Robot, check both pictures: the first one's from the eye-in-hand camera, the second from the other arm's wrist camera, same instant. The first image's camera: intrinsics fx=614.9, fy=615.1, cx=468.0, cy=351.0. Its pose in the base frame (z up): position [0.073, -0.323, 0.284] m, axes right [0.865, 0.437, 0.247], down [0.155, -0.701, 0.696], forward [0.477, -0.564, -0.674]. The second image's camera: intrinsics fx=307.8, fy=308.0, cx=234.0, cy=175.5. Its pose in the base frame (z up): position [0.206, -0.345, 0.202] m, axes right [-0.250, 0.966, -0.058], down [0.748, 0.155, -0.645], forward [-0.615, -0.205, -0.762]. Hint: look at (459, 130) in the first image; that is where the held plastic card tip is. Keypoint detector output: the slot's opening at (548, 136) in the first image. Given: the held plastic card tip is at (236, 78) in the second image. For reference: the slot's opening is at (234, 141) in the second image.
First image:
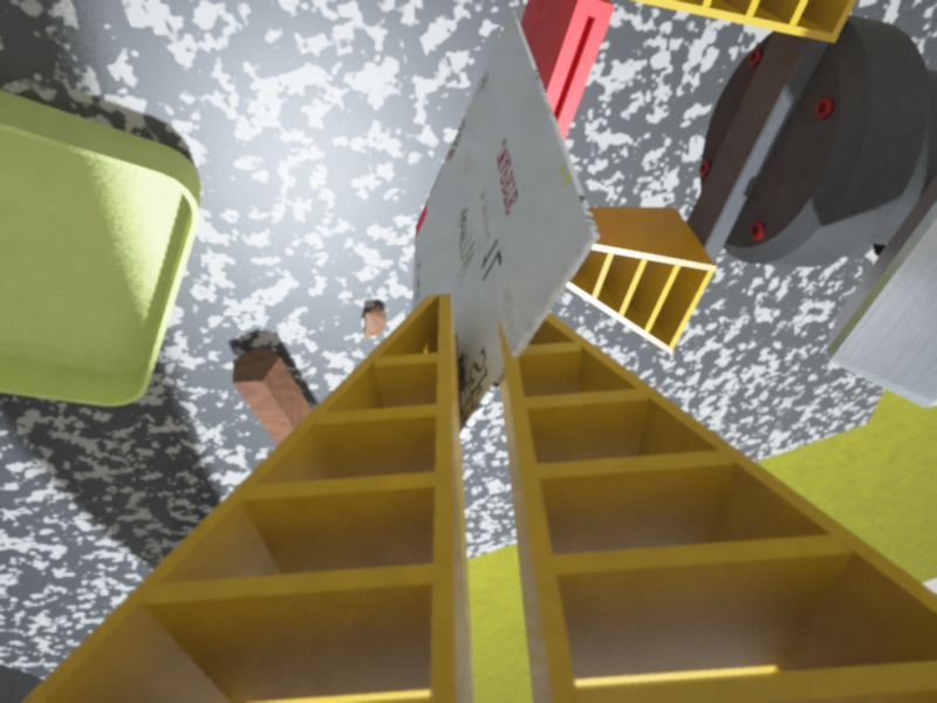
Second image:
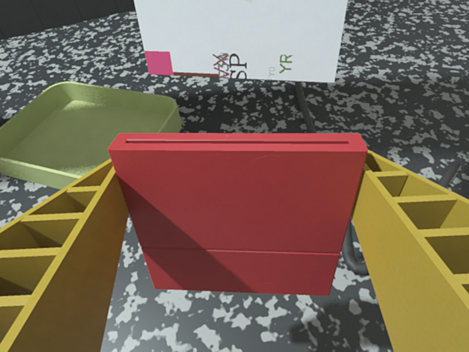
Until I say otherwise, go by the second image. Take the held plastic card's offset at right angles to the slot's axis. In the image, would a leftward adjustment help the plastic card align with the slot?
Yes

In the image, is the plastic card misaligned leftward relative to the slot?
No

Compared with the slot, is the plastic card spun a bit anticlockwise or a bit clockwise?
clockwise

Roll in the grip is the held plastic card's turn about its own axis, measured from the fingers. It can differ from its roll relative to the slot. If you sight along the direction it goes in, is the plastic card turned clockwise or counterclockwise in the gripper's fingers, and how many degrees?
Clockwise, 28 degrees

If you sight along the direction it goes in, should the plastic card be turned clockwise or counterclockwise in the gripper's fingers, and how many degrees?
Counterclockwise, 28 degrees

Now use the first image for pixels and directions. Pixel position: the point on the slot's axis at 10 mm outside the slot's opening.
(554, 154)

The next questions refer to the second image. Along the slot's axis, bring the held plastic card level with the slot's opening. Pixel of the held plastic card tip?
(237, 102)

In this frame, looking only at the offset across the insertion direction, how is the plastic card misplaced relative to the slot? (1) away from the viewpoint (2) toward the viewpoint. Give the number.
1

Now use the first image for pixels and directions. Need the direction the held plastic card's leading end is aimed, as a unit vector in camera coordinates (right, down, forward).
[-0.04, -0.67, 0.74]

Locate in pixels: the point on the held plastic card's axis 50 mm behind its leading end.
(468, 250)

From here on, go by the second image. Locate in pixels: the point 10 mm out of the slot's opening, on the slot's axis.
(233, 103)

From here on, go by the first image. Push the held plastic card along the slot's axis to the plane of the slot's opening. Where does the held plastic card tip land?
(458, 117)

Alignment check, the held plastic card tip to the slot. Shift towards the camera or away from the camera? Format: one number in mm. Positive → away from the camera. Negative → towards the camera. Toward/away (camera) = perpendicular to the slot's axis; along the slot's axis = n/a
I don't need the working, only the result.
10.2
